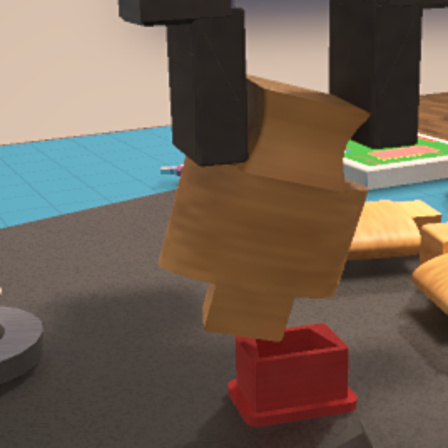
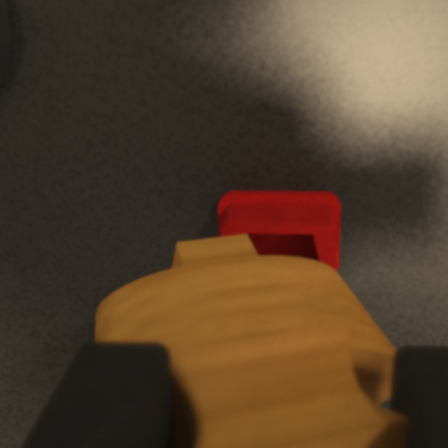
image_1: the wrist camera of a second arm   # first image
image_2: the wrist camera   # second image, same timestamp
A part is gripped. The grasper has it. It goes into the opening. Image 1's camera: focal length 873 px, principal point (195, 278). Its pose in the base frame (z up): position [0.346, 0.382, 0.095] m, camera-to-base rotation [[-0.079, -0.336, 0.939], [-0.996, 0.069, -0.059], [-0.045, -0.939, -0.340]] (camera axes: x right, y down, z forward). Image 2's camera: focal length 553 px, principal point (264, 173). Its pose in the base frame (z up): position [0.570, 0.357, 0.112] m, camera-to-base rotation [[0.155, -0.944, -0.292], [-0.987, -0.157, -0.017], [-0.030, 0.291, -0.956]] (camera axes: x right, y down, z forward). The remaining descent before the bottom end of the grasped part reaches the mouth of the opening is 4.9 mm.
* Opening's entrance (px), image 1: (290, 341)
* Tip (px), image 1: (235, 325)
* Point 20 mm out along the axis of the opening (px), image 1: (289, 256)
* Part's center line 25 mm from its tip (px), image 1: (266, 219)
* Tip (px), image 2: (212, 264)
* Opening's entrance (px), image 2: (278, 262)
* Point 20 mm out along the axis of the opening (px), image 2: (278, 317)
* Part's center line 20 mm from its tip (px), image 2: (235, 327)
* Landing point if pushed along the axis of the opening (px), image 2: (215, 253)
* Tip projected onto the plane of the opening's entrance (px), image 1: (235, 346)
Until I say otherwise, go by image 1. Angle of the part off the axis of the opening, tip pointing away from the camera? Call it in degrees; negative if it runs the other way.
-2
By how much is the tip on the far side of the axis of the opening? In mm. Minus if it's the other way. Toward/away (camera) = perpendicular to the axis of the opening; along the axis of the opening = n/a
-2.0
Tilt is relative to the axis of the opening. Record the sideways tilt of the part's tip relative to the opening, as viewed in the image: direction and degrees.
Left, 17°
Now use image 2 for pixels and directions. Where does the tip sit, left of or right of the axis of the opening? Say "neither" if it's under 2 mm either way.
Left
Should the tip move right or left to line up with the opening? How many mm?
12.4 mm right
